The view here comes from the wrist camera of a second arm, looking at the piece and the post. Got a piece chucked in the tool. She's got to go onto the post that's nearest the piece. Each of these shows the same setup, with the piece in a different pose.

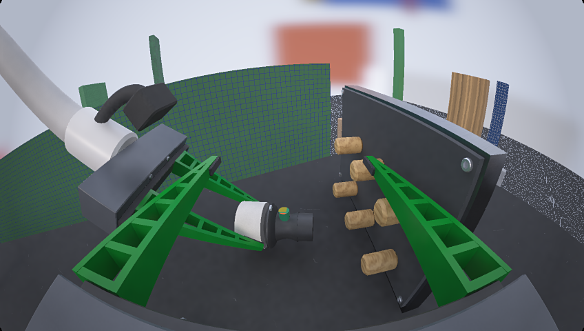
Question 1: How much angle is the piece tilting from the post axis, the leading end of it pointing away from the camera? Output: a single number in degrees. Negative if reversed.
-7

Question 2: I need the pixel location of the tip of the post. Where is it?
(346, 221)

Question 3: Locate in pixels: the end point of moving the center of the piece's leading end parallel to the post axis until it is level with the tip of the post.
(346, 223)

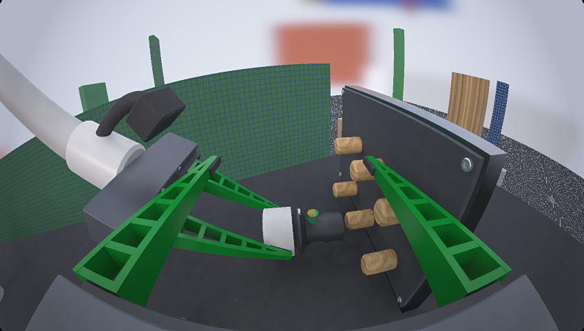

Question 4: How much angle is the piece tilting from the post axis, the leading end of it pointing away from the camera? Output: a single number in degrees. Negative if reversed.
0

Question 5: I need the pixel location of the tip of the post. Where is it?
(346, 221)

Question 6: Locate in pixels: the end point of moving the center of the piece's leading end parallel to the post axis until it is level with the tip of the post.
(347, 224)

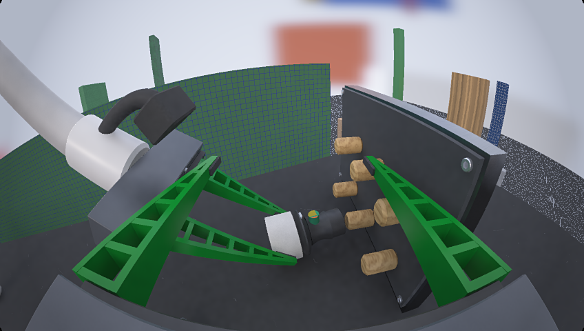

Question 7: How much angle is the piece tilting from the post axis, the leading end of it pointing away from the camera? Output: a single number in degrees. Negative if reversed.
+4

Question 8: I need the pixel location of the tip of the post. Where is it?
(346, 221)

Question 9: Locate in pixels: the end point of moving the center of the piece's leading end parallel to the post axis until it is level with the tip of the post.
(345, 220)
